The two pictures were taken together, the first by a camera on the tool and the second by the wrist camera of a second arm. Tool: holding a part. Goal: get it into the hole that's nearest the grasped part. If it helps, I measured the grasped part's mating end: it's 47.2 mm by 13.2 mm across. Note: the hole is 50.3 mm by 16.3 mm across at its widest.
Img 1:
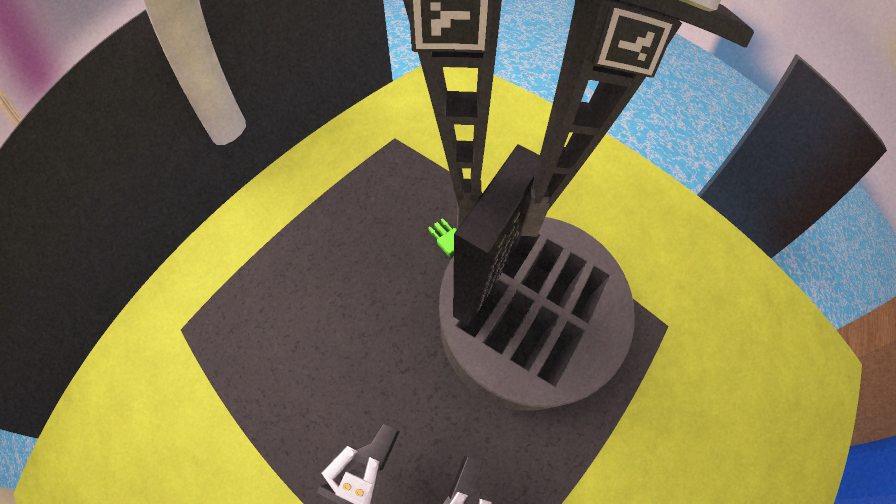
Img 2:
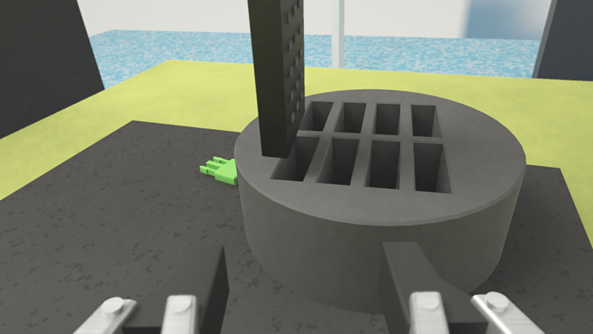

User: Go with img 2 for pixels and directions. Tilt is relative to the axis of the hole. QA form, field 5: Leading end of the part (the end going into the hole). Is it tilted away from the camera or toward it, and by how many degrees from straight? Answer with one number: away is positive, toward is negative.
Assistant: 6.2°
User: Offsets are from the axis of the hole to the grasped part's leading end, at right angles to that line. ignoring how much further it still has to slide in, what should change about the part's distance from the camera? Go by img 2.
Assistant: make it closer
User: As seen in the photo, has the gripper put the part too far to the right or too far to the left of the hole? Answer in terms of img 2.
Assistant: It has put it too far to the left.
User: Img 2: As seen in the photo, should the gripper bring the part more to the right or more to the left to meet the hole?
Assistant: It should bring it more to the right.
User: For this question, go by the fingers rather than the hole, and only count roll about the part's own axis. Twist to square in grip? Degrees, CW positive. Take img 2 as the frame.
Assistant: -31.0°
